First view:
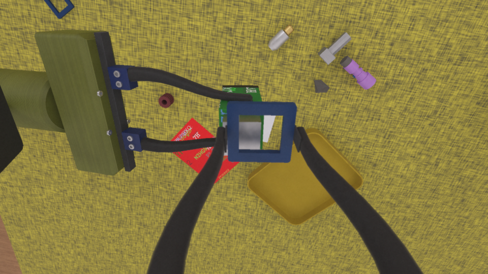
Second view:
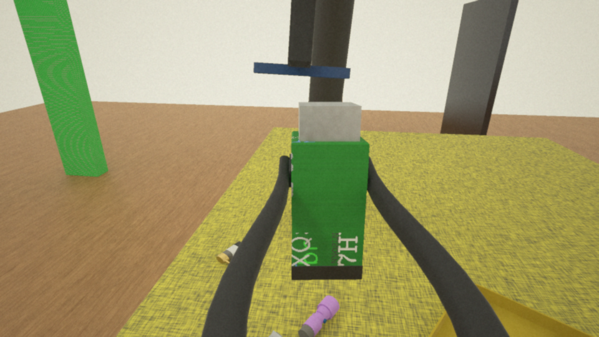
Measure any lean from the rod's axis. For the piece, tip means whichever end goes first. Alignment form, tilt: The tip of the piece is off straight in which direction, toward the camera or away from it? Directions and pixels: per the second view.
The tip is off straight by 2° away from the camera.
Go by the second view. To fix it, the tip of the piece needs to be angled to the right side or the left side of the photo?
It needs to be angled to the right side.
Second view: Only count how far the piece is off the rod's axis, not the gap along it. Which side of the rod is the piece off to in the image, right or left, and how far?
Left, 12.0 mm
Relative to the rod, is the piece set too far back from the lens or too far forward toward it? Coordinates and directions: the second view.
Too far back from the lens, 10.1 mm.
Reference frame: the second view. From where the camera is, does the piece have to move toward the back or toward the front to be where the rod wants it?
front
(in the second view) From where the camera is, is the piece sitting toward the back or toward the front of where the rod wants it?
back
